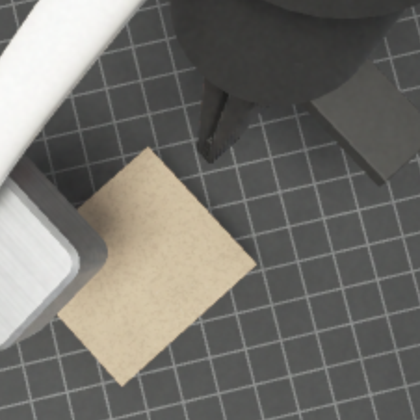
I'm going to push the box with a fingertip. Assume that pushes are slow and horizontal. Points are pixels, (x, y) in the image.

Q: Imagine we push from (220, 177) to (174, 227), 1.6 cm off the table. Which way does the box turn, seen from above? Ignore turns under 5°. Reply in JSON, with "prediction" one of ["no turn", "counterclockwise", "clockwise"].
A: {"prediction": "no turn"}
